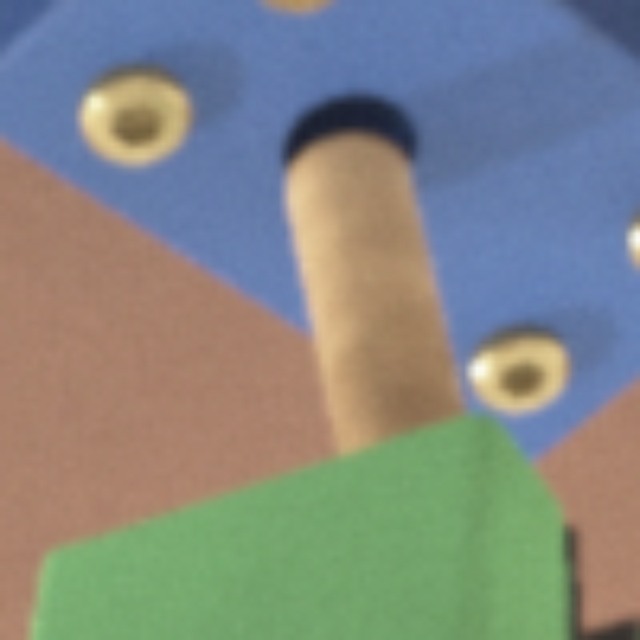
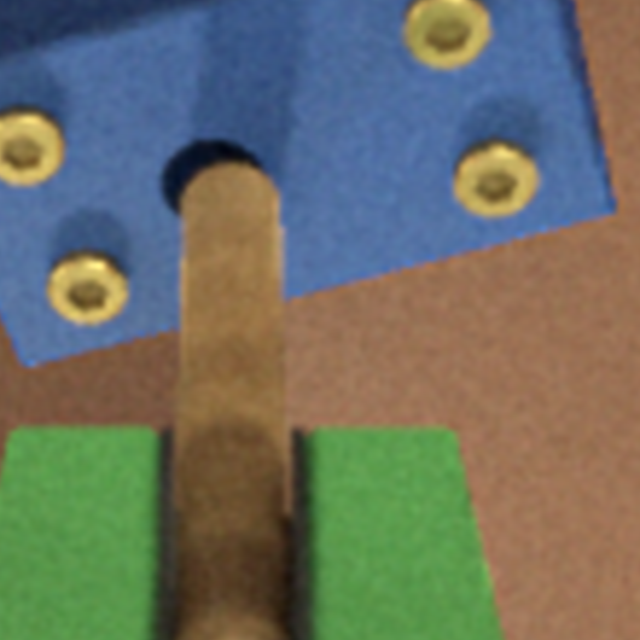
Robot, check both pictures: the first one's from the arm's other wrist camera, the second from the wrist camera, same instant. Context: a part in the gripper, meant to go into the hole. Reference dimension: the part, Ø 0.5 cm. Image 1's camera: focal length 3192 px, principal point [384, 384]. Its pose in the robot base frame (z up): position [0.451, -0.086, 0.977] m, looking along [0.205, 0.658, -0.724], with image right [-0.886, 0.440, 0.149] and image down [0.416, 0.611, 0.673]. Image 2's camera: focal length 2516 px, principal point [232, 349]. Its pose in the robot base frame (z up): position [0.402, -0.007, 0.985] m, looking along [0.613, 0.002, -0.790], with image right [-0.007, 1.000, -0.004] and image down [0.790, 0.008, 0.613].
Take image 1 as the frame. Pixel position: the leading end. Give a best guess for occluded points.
[345, 173]

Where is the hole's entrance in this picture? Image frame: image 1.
[350, 148]

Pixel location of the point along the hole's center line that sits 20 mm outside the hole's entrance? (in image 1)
[428, 492]

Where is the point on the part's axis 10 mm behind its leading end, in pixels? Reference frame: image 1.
[382, 337]

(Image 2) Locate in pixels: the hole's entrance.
[213, 184]

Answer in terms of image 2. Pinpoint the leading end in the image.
[231, 197]

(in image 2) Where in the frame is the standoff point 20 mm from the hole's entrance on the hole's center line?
[209, 430]

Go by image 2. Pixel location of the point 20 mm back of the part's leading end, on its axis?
[232, 446]

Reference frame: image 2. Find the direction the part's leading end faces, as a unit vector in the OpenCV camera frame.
[0.00, -0.62, 0.79]

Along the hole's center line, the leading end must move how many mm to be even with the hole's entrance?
0 mm

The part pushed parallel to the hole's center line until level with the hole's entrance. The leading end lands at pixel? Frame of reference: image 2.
[231, 195]

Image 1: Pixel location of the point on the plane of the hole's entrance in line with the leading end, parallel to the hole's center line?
[345, 171]

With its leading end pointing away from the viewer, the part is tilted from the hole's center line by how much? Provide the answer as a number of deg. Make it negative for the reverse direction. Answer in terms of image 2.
-0.2

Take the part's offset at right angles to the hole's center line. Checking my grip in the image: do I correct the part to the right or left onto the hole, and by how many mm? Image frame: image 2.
Left, 1 mm

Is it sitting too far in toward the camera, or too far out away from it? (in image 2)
Too far out away from it

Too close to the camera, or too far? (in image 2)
Too far.
